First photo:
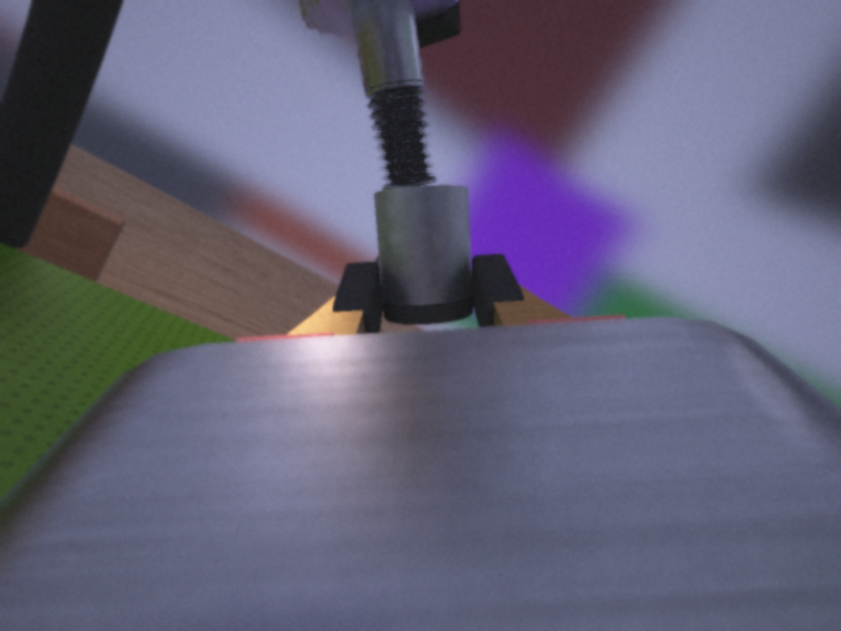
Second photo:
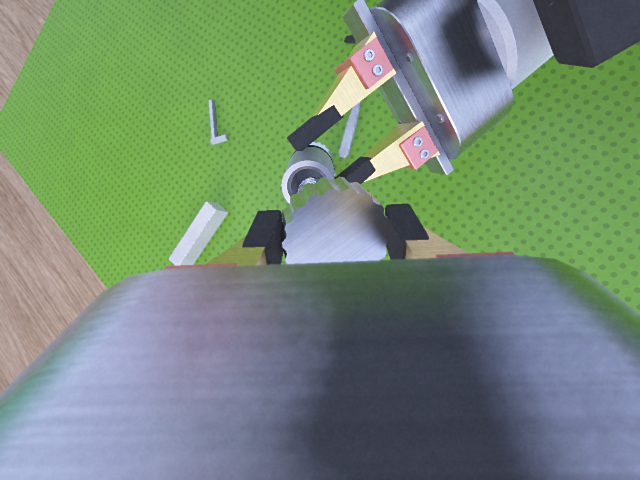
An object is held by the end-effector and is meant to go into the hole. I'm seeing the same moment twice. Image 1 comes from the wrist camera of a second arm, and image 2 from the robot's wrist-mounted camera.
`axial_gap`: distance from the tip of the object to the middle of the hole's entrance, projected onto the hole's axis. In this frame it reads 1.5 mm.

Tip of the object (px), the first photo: (409, 186)
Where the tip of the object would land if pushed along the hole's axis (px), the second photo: (313, 190)
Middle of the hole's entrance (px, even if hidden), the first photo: (420, 191)

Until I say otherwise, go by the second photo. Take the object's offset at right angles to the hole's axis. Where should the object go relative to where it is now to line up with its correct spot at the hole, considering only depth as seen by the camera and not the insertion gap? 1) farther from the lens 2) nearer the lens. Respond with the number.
2

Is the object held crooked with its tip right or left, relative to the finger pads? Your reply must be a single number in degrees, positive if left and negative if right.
11

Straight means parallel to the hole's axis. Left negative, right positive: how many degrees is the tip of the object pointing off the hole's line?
-11°
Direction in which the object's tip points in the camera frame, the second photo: [-0.18, -0.44, 0.88]
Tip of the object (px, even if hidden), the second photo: (313, 191)
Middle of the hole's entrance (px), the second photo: (308, 187)
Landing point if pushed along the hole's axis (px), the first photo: (410, 191)

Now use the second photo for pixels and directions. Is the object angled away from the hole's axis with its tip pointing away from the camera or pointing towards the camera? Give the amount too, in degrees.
3 deg away
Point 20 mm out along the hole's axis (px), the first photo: (416, 114)
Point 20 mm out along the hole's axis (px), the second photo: (306, 202)
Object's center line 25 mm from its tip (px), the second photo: (322, 210)

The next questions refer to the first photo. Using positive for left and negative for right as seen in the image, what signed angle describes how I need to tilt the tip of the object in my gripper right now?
5°

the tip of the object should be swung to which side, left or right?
left
